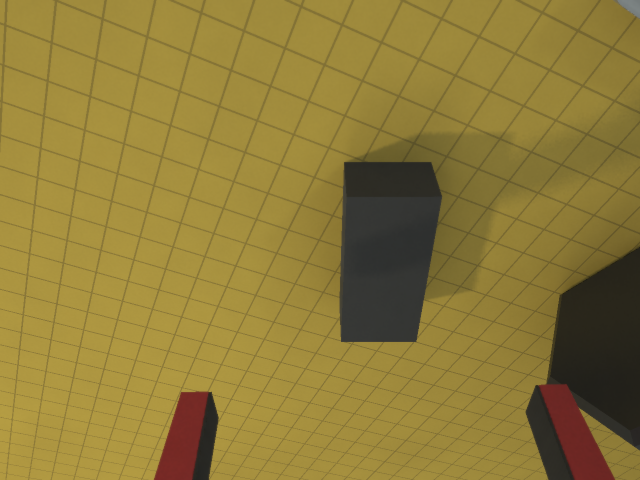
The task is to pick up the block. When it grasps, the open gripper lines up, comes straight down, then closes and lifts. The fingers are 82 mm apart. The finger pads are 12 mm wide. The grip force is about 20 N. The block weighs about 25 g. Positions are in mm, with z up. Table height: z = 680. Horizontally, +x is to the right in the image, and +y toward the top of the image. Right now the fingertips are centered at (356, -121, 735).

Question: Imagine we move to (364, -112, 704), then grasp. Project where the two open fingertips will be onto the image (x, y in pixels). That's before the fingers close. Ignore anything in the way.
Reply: (255, 294) and (534, 288)

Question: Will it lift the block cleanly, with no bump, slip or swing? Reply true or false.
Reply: false

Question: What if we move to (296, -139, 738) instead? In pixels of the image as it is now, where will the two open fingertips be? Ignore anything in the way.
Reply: (9, 449) and (302, 443)

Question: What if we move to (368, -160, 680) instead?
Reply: (281, 338) and (493, 334)
